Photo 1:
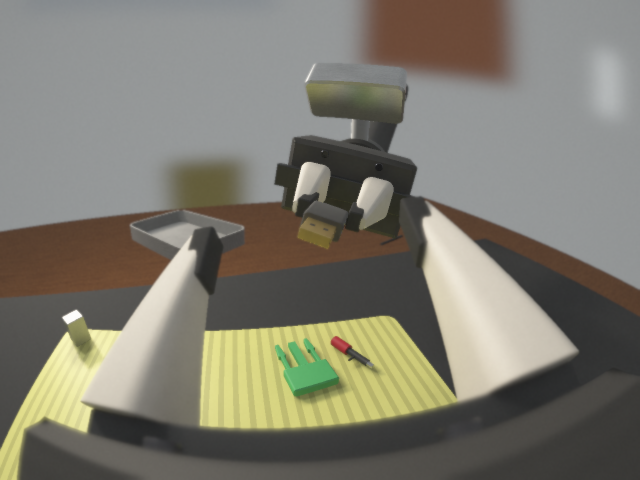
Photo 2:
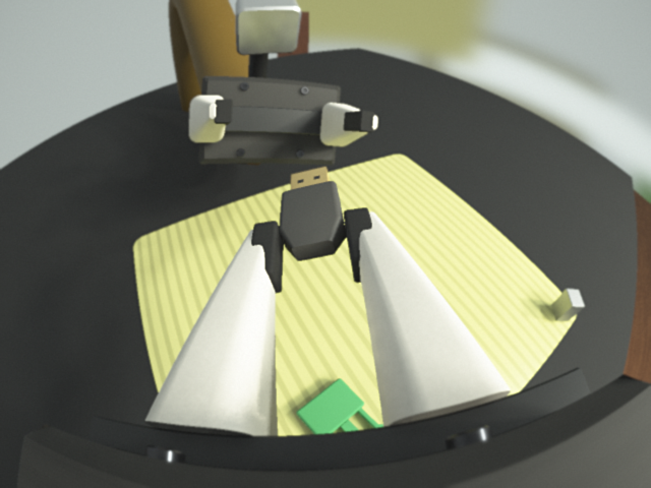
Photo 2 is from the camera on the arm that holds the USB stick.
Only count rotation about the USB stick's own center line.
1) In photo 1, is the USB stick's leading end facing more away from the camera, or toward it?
toward
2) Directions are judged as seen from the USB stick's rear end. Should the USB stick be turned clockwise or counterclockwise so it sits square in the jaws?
clockwise
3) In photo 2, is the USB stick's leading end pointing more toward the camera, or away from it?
away
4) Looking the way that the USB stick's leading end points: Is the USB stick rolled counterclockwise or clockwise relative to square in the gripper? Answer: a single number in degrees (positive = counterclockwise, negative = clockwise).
5
